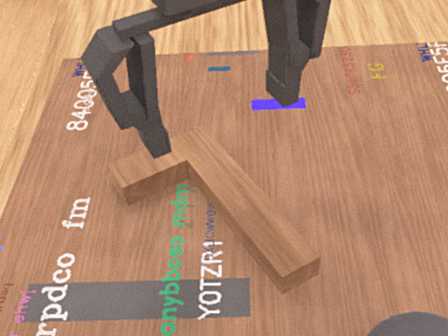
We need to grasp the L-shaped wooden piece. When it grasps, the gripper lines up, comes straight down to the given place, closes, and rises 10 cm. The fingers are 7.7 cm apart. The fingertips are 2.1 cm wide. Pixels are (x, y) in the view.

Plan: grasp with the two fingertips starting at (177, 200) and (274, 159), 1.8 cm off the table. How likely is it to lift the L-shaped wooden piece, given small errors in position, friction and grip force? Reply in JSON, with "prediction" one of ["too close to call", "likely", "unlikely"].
{"prediction": "too close to call"}
